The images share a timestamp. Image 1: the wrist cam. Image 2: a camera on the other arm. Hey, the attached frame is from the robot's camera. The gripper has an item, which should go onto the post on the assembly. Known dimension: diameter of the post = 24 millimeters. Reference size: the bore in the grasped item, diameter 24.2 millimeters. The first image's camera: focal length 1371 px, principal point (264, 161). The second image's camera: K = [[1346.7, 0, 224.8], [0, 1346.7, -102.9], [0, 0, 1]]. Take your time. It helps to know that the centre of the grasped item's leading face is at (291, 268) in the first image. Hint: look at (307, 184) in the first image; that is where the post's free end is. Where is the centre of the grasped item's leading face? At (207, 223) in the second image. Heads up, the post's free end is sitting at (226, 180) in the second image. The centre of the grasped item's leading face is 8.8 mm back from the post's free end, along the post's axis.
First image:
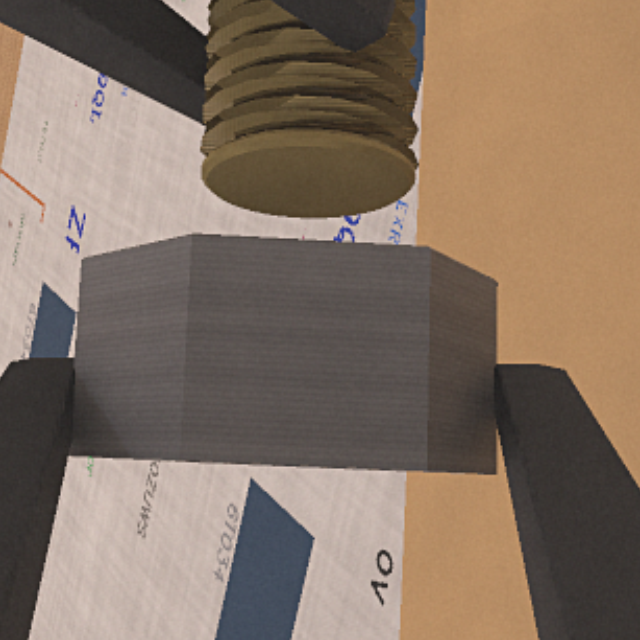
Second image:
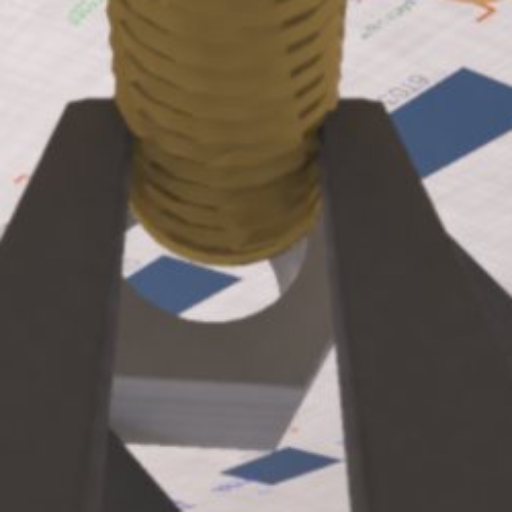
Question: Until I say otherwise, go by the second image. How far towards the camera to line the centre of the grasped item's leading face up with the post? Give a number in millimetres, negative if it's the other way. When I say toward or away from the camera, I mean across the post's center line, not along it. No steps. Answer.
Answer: -0.2
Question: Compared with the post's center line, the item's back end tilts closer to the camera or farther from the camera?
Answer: Farther
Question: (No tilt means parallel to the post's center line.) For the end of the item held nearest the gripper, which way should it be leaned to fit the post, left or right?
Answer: right
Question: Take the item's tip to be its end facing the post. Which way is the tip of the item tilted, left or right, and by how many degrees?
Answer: Right, 7.6 degrees
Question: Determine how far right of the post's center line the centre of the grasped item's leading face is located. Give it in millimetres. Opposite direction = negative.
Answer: -2.3
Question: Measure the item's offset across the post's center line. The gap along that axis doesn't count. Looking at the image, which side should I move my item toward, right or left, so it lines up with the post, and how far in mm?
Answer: Right, 2.3 mm
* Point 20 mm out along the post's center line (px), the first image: (303, 368)
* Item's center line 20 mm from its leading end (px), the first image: (284, 461)
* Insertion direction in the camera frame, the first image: [0.03, -0.93, 0.37]
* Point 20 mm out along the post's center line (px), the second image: (226, 270)
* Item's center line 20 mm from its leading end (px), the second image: (188, 295)
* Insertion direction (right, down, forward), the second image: [0.00, -0.71, -0.70]
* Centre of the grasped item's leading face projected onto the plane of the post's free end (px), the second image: (207, 181)
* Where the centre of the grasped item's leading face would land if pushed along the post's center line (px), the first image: (293, 190)
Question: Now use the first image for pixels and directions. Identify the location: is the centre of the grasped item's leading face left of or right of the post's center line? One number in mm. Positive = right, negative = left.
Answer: -1.5
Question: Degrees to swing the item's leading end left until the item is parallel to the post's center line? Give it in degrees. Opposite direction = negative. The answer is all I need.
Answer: 0.7
